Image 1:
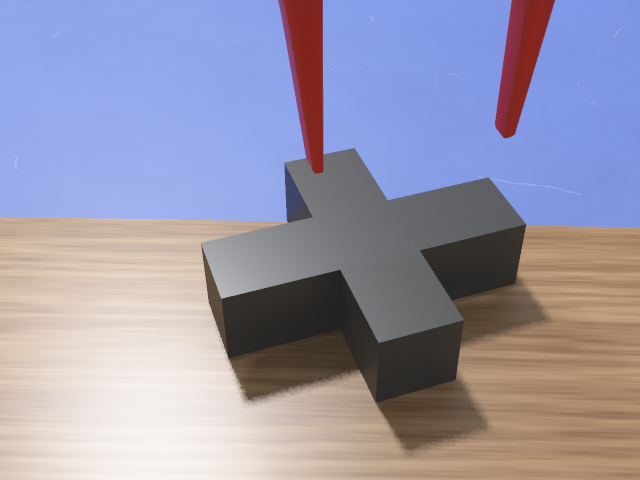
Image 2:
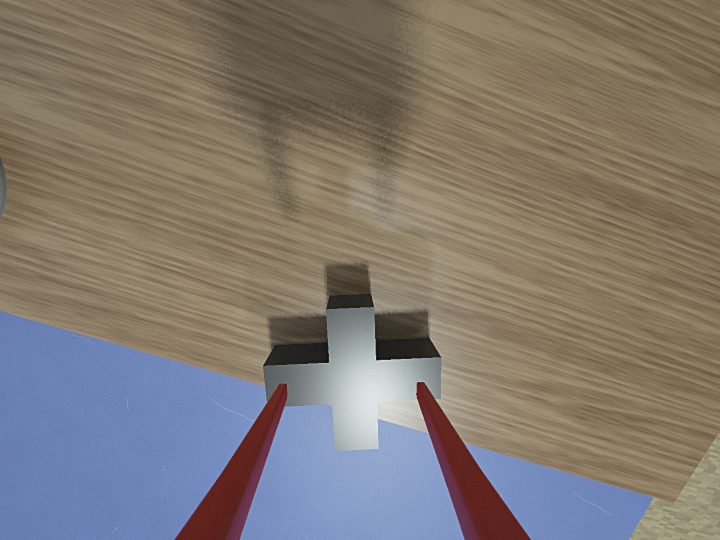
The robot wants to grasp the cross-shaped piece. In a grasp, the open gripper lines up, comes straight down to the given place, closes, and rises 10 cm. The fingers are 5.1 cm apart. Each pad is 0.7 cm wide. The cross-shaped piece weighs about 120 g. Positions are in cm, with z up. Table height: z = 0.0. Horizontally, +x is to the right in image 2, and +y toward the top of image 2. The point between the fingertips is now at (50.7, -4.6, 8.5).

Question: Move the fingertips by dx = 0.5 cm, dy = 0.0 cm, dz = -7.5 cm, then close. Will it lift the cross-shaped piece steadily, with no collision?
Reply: Yes

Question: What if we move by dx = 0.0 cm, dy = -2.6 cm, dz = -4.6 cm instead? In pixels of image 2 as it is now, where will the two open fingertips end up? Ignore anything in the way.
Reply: (306, 383) and (397, 382)

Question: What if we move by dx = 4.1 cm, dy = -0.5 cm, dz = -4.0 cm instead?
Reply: (380, 354) and (475, 353)

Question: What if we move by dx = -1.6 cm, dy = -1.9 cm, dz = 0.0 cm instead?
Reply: (249, 434) and (375, 432)

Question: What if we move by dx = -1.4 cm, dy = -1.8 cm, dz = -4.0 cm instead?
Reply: (278, 376) and (373, 375)

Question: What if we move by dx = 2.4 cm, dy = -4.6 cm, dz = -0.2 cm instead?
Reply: (349, 483) and (466, 480)

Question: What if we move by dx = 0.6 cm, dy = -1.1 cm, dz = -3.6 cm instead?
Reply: (314, 368) and (412, 367)

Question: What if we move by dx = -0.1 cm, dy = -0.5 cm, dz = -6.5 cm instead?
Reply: (307, 334) and (391, 334)

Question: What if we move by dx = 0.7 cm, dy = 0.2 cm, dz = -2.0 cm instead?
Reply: (310, 360) and (421, 359)
